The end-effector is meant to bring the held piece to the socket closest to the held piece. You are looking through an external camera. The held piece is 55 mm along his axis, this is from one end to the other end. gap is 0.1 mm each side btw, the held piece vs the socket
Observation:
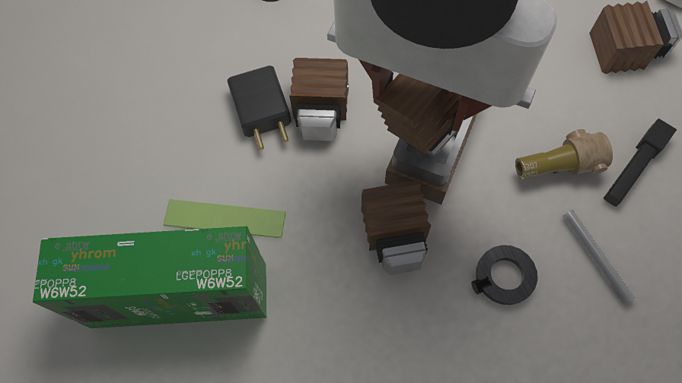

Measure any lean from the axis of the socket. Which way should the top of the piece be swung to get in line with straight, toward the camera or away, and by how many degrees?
Toward the camera, 2°
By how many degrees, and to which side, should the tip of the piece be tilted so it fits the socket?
19° to the left
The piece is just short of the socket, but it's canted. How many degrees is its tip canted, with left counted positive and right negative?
-19°
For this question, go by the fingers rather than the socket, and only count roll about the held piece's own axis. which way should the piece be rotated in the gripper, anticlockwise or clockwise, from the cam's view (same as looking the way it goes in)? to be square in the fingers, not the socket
anticlockwise
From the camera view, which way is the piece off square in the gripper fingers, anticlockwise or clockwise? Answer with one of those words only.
clockwise
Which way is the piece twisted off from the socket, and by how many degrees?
Clockwise, 21°
